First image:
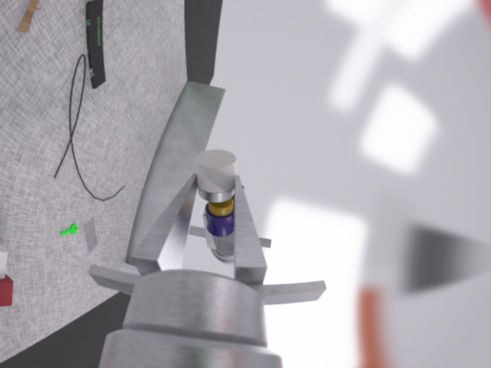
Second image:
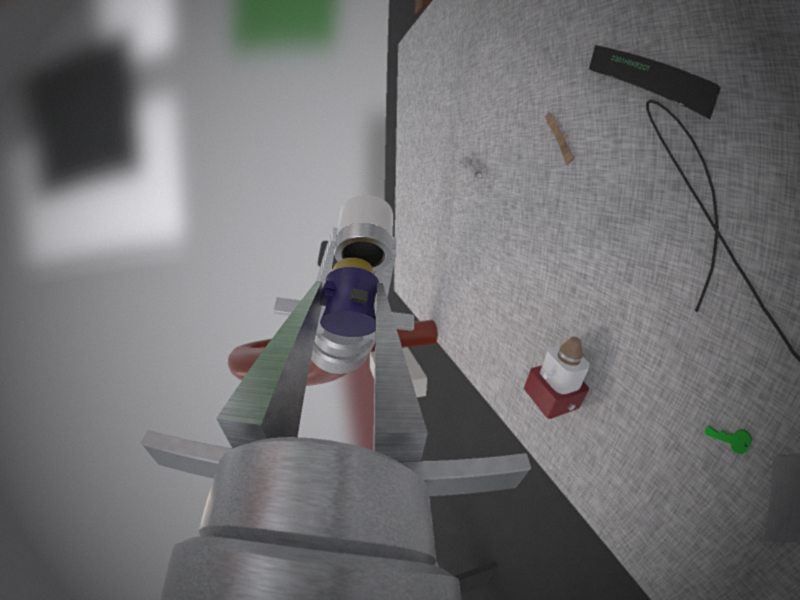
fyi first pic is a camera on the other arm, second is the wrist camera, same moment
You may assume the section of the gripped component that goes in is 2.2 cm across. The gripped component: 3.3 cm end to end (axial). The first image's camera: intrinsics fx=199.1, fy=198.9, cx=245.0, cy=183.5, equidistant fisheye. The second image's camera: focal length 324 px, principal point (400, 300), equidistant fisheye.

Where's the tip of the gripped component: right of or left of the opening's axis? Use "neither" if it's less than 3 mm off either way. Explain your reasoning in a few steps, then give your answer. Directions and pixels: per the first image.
Tip at (220, 200), opening at (216, 190)
Gap along the axis ≈ 7.7 mm
Pushed straight in, it lands at (220, 193)
Its miss has a component of 4.6 px right
Scale that way ≈ 1.14 px/mm
Offset = 4.6 / 1.14 = 4.0 mm
Answer: Right
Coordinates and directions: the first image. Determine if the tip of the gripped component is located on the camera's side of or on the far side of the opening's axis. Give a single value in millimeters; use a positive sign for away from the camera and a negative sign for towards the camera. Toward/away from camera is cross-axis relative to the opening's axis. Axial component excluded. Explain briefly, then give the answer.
Tip at (220, 200), opening at (216, 190)
Gap along the axis ≈ 7.7 mm
Pushed straight in, it lands at (220, 193)
Its miss has a component of 2.6 px towards the camera
Scale that way ≈ 0.69 px/mm
Offset = 2.6 / 0.69 = 3.8 mm
Answer: -3.8
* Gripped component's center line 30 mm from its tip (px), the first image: (220, 223)
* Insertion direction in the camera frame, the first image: [0.08, -0.82, -0.57]
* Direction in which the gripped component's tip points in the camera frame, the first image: [0.08, -0.82, -0.57]
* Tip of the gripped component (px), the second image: (353, 269)
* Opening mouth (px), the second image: (363, 255)
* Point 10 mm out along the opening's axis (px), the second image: (362, 270)
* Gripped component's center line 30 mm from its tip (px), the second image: (349, 319)
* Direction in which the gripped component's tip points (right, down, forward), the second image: [-0.01, -0.86, 0.51]
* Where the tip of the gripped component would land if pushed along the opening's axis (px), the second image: (354, 258)
